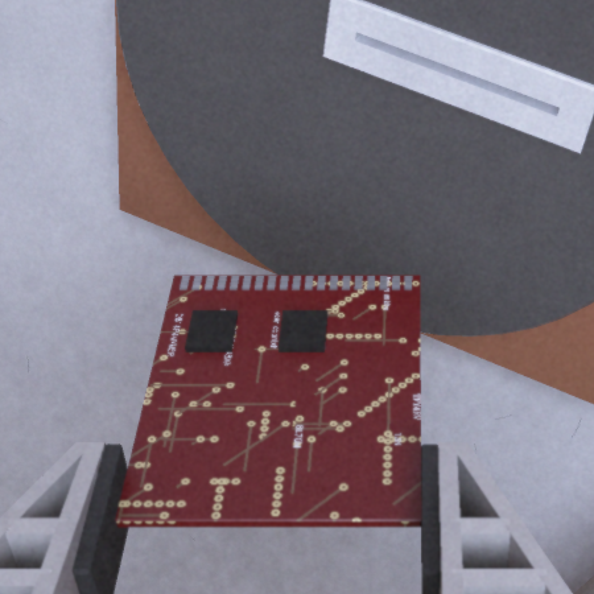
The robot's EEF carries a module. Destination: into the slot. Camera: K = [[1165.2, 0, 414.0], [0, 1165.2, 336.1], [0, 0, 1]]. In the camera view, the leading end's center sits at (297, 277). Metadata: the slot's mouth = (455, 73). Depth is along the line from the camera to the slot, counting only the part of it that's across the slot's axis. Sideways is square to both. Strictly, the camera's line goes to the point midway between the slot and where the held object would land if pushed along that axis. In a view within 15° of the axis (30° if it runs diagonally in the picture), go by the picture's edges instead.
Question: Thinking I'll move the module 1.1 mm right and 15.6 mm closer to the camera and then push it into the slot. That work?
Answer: Not yet. Tilt the module's back end 18° left and 12° farther from the camera, pivoting on its leading end. Turn it 10° clockwise, as seen from its back end. Then make that move, and push it straight in.
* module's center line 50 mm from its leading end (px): (269, 520)
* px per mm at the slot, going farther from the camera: 4.6
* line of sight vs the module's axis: 40°
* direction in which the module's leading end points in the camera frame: [0.00, -0.67, 0.74]
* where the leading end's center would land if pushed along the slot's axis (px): (410, 124)
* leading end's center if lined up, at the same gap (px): (343, 227)
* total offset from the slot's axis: 15.6 mm
